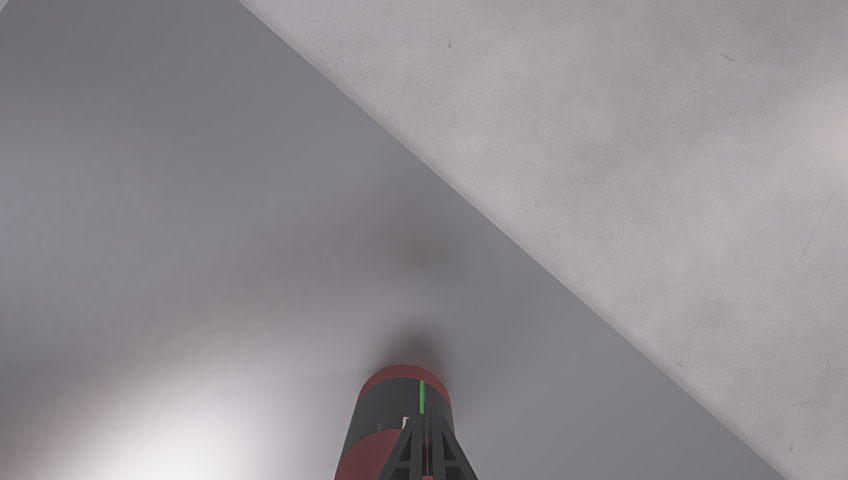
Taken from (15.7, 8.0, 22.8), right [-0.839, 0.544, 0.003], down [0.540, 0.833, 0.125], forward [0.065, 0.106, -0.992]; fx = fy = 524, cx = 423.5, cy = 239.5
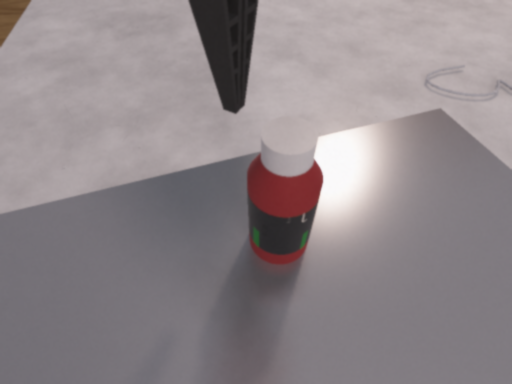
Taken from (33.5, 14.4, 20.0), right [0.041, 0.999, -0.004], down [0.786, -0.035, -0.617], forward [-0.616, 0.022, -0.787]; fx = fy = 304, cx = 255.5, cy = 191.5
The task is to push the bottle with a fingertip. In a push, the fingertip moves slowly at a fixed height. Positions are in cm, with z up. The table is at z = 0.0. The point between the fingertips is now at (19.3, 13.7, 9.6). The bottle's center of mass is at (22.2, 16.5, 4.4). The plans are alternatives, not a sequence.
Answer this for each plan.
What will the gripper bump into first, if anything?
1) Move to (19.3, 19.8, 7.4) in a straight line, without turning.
Nothing
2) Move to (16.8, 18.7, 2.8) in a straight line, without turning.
Nothing
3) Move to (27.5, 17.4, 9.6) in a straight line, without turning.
The bottle
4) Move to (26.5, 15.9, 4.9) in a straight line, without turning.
The bottle
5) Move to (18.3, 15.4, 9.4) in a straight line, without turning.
Nothing
